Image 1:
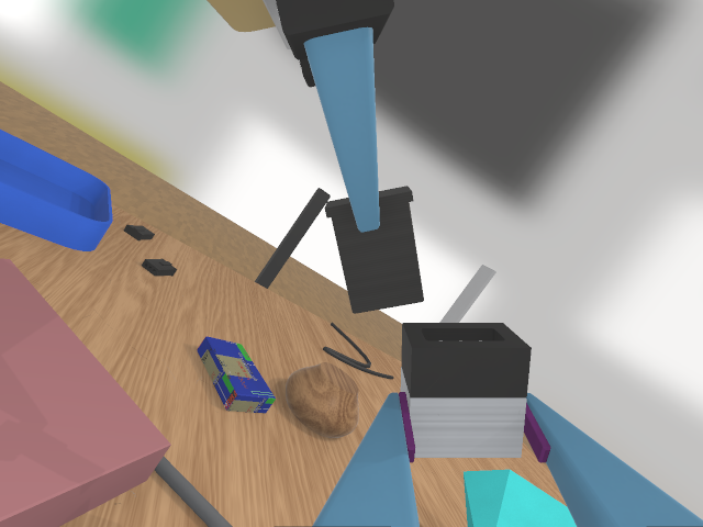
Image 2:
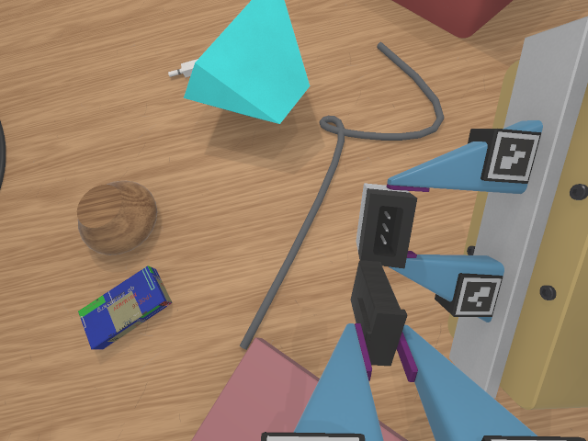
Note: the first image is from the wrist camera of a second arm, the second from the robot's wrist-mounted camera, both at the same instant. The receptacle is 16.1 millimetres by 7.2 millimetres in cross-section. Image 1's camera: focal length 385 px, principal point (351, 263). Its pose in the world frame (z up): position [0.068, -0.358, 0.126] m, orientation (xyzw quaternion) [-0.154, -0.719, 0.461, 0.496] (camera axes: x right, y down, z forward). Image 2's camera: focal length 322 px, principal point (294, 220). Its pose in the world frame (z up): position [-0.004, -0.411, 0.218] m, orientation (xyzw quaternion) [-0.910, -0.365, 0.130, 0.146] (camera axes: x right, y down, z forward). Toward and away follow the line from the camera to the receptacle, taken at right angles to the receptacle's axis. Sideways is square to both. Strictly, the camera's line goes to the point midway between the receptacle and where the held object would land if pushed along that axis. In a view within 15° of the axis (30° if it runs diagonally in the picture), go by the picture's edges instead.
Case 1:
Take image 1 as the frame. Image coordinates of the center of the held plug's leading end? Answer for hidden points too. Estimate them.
(387, 301)
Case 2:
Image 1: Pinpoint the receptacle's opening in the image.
(461, 334)
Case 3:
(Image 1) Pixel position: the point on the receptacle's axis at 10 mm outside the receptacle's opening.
(464, 288)
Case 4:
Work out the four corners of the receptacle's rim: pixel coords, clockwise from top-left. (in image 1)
(419, 328), (493, 328), (506, 340), (426, 340)
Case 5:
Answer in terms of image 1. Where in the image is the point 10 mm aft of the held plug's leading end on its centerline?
(379, 259)
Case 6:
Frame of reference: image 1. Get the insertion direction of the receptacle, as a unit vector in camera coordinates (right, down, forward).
[0.00, 0.98, 0.19]
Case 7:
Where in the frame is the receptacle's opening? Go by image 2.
(387, 231)
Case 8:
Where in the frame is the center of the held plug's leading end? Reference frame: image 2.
(365, 281)
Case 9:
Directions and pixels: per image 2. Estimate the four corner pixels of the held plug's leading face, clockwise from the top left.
(358, 259), (381, 261), (370, 301), (350, 300)
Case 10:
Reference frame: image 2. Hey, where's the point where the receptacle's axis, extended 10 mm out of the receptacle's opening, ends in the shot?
(393, 241)
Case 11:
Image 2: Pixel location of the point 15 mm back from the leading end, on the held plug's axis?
(376, 315)
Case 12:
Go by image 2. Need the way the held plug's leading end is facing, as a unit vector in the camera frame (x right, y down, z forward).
[0.00, -0.44, 0.90]
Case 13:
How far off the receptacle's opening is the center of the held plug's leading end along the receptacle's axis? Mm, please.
5.4 mm
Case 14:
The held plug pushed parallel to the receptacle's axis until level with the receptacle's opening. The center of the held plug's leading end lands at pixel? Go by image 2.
(363, 274)
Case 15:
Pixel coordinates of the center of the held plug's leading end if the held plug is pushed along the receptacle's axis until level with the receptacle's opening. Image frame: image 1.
(386, 325)
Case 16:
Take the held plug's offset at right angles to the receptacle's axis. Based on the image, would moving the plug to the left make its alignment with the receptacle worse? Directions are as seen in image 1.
Yes
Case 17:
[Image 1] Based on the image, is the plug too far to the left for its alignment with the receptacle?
Yes
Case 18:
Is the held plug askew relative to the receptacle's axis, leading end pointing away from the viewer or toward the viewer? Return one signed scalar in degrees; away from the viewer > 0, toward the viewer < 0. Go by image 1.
10
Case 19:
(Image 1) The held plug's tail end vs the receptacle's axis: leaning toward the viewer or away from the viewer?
toward
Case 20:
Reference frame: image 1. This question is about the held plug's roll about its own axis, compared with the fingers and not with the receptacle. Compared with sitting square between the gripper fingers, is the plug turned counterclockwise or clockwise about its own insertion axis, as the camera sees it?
Clockwise
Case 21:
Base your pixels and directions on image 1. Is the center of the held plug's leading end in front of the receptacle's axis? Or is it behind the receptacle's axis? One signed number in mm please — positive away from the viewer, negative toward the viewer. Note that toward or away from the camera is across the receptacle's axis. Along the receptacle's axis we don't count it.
2.5
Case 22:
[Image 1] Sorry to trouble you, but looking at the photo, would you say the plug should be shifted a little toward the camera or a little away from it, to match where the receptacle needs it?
toward
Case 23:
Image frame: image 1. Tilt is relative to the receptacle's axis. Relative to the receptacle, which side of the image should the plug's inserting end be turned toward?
Left
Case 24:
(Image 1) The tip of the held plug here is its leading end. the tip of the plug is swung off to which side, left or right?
right
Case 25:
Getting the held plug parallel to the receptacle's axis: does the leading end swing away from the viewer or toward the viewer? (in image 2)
away
